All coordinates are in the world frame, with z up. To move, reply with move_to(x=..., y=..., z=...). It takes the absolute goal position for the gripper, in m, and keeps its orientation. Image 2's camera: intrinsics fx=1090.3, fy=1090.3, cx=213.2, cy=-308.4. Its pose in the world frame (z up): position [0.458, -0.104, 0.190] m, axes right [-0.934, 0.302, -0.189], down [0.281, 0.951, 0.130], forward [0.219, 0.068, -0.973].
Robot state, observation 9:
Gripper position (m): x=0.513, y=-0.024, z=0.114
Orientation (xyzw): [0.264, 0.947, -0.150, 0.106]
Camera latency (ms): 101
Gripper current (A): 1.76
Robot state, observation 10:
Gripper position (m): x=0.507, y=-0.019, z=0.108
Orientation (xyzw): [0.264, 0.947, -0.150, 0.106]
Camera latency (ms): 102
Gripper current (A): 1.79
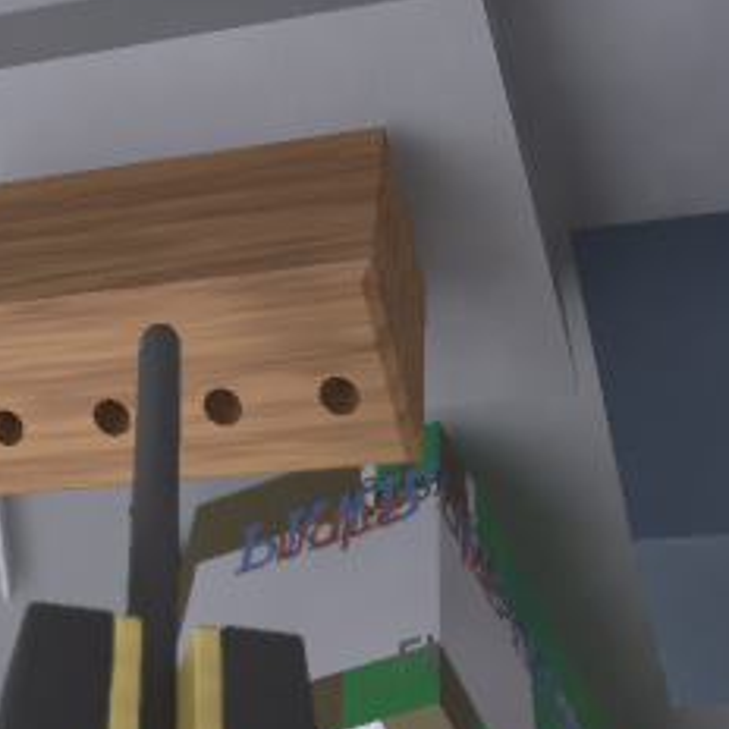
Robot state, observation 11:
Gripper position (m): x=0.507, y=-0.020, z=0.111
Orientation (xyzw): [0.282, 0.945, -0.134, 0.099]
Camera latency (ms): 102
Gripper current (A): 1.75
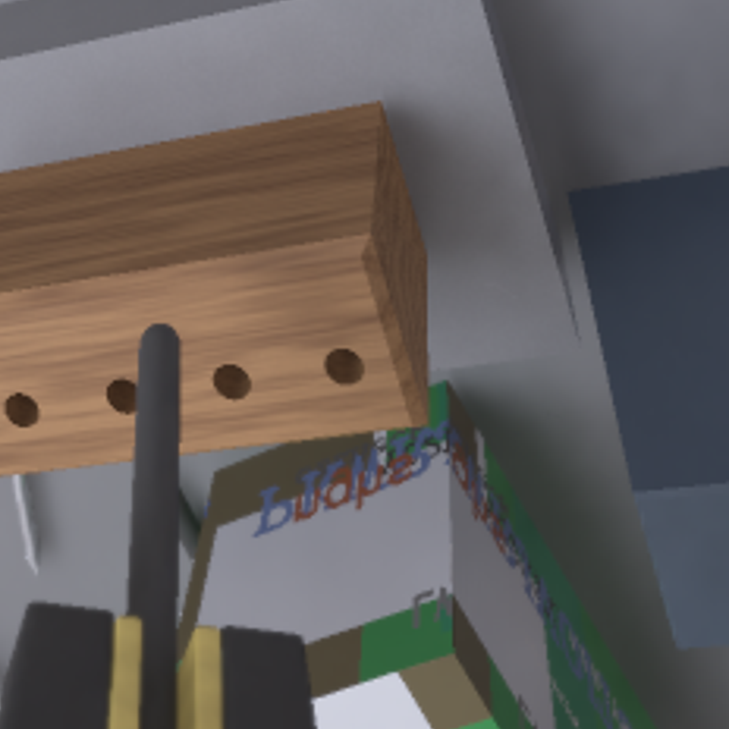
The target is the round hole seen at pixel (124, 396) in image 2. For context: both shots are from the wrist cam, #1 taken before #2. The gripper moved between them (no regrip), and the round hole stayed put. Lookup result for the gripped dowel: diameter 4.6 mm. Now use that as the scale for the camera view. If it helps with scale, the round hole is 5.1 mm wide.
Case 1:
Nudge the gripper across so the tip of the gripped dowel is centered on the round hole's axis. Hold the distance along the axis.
move_to(x=0.523, y=0.000, z=0.111)
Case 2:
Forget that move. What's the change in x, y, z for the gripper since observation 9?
x=-0.006, y=0.004, z=-0.003
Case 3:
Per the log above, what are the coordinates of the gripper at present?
x=0.507, y=-0.020, z=0.111
